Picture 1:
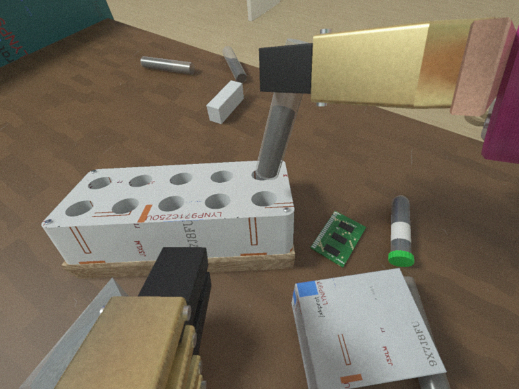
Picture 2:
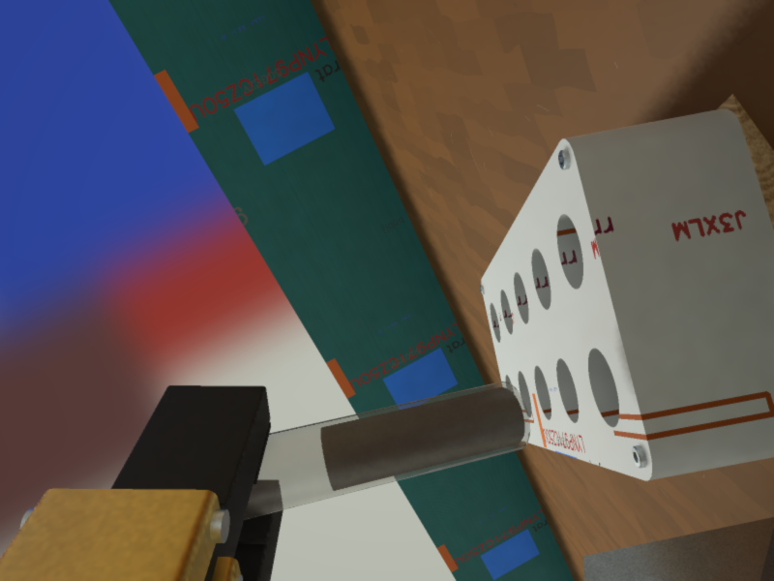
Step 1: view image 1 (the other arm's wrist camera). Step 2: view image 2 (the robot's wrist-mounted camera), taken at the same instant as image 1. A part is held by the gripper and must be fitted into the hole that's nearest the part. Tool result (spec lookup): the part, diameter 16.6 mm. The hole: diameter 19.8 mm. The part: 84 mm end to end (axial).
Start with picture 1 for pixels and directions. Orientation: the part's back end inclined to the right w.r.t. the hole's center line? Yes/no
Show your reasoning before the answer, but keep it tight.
Tip at x=266, y=173
50 mm back along its center line: x=285, y=104
If it were straight, that would be at x=263, y=102
The difference has a component of 21.5 px to the right
At about 1.68 px/mm, that's 21.5 / 1.68 = 12.8 mm
Its back end leans asin(12.8 / 50) = 15° that way, so its tip points to the left
So: Yes

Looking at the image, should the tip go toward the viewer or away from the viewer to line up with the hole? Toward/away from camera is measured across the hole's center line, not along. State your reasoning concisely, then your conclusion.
Picture 1: tip at x=266, y=173, hole at x=264, y=198
Picture 2: tip at x=515, y=414, hole at x=602, y=387
Let g be the gap along the axis, d the offset away from picture 1's camera, and s the offset to the right in picture 1
s ≈ 2.5 mm
In picture 1 it looks 17.2 mm out along the axis: 0.8 g + 0.59 d = 17.2
In picture 2 it looks 2.4 mm across the axis (down is positive): -1.0 d + 0.04 s = 2.4
Solving: g = 23.2 mm, d = -2.3 mm
So: Away

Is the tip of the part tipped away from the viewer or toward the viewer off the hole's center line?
Away
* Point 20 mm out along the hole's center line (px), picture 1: x=263, y=176
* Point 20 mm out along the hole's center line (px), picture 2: x=523, y=402
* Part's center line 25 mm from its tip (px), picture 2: x=418, y=437
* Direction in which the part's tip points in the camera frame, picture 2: [0.95, -0.16, 0.26]
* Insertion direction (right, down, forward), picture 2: [0.98, -0.18, 0.00]
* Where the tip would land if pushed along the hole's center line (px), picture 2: x=608, y=396
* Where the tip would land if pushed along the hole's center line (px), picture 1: x=267, y=200
